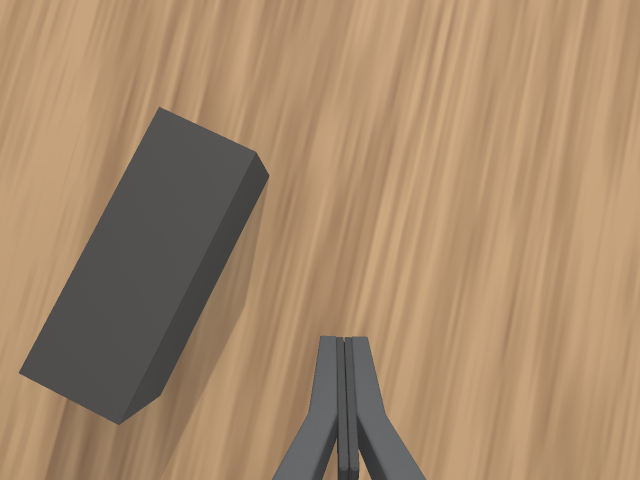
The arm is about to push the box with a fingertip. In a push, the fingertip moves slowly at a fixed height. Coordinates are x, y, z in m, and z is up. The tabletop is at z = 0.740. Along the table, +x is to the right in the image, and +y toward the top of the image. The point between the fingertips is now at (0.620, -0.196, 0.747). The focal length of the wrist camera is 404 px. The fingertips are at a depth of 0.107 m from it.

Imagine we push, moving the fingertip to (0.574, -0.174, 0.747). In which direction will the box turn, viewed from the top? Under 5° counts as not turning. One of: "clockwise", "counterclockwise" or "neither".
neither

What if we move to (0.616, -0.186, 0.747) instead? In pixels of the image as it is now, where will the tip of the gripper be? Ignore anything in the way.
(328, 312)
